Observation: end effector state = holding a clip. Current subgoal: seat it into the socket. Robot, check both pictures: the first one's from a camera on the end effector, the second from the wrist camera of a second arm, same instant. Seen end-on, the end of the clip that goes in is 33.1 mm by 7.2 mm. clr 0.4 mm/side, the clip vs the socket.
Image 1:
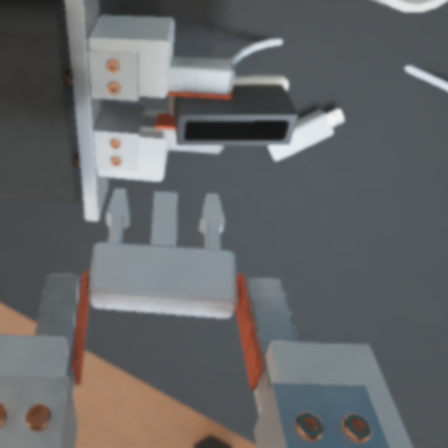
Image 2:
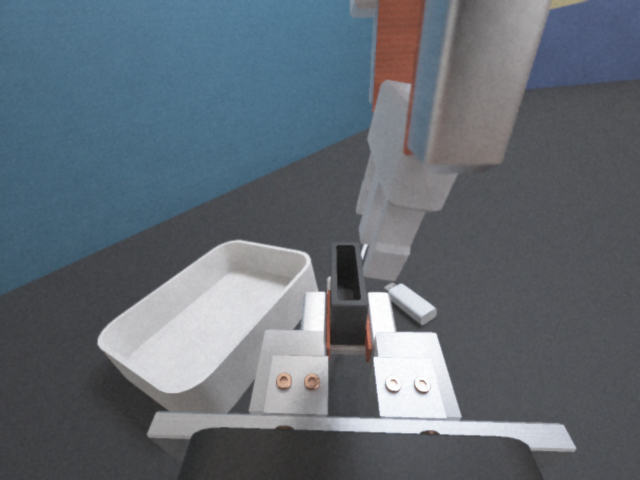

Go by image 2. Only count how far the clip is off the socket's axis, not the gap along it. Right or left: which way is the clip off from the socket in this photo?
It's off to the right.

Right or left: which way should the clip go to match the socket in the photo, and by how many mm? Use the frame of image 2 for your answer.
Left, 7.3 mm

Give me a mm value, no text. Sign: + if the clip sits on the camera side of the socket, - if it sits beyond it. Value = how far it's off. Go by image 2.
23.7

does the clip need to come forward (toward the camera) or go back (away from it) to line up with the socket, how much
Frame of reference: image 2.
back, 23.7 mm

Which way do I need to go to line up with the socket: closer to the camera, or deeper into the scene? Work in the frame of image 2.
Deeper into the scene.

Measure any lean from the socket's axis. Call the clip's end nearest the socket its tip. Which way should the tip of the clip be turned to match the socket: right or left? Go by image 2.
Right

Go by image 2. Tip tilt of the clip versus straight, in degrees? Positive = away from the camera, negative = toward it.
+3°

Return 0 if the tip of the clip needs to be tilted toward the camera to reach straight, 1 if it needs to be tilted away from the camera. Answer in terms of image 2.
0
